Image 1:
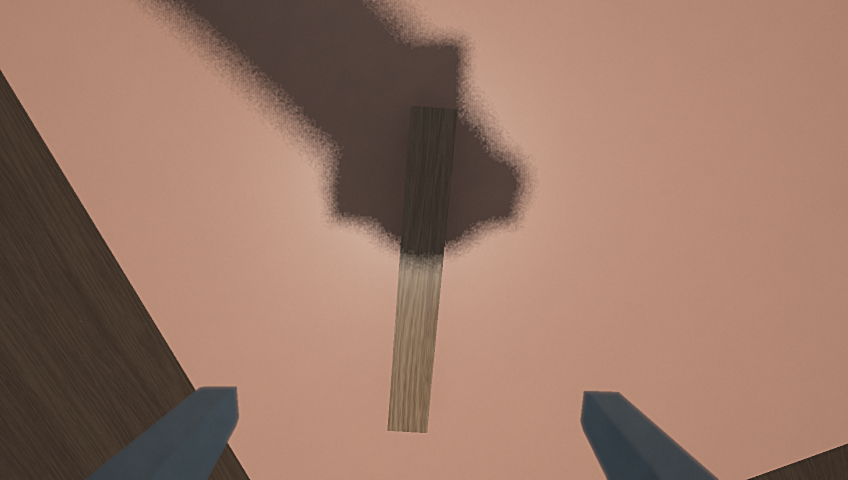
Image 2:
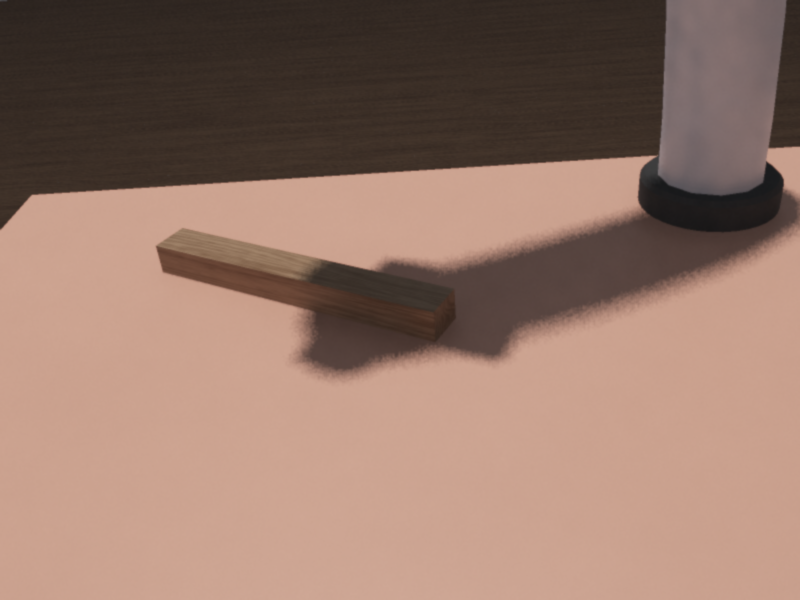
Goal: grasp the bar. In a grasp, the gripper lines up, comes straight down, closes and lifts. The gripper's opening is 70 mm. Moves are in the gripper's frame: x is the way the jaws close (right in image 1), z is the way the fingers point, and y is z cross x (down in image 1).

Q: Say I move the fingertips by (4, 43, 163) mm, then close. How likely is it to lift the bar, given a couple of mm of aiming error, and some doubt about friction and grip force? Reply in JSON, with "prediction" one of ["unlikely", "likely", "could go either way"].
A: {"prediction": "could go either way"}
